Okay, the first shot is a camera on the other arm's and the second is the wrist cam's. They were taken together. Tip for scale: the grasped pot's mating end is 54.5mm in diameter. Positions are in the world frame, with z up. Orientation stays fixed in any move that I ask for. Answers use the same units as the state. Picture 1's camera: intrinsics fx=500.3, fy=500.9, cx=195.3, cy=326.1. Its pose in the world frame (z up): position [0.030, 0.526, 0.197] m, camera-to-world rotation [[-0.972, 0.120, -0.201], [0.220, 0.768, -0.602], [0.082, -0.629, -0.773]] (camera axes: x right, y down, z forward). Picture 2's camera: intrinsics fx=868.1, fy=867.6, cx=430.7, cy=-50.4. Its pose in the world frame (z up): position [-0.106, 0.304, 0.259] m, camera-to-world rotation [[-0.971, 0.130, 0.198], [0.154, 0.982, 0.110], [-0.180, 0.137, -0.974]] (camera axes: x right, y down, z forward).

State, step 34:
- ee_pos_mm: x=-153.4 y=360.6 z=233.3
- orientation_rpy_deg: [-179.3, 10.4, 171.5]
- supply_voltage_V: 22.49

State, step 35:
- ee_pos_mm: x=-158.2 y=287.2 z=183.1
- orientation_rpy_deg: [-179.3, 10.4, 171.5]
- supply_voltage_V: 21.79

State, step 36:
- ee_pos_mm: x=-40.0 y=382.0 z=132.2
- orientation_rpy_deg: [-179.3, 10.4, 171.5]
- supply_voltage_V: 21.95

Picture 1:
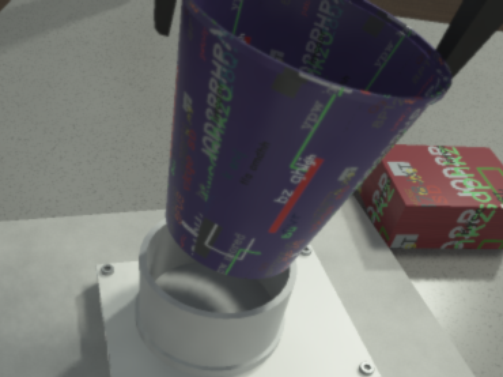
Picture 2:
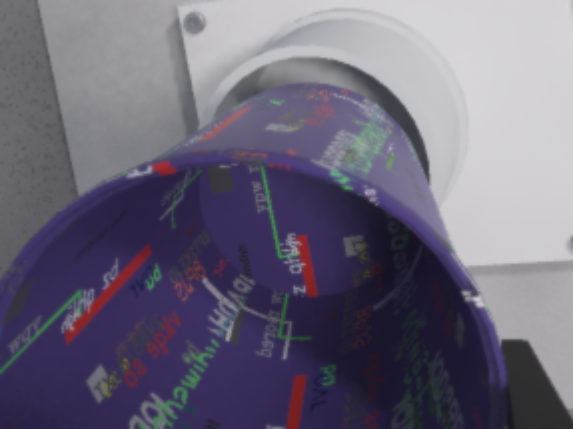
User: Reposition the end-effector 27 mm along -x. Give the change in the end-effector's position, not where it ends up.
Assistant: x=-27.0 y=0.0 z=0.0
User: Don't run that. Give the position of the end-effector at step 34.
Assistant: x=-153.4 y=360.6 z=233.3
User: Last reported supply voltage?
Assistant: 21.95 V
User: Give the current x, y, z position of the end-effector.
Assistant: x=-40.0 y=382.0 z=132.2
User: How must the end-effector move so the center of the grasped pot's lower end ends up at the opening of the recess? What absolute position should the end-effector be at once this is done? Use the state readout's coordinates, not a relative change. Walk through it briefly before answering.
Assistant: Now at x=-40.0 y=382.0 z=132.2
Move by x=3.9 y=0.4 z=-15.3
x: -40.0 + 3.9 = -36.1
y: 382.0 + 0.4 = 382.4
z: 132.2 - 15.3 = 116.9
So: x=-36.1 y=382.4 z=116.9
